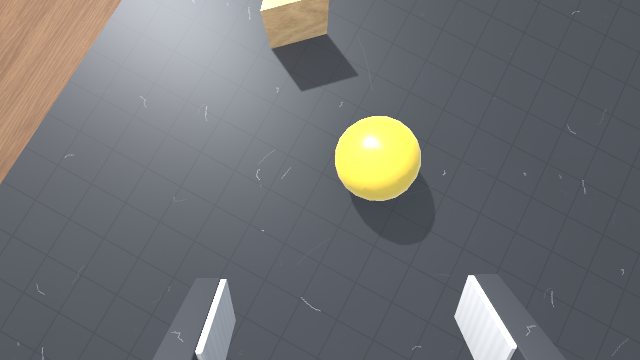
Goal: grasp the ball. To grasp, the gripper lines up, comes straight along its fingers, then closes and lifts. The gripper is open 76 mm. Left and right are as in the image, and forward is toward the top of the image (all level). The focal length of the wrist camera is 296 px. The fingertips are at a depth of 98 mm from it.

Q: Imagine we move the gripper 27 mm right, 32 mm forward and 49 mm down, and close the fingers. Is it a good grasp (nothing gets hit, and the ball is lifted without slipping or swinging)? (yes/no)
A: no

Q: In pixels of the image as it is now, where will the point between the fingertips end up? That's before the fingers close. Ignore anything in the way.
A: [389, 205]

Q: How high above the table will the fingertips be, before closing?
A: 14 mm

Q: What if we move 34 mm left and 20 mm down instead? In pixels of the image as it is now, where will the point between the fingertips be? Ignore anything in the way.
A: [257, 283]

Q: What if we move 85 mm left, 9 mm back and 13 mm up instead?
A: [49, 345]
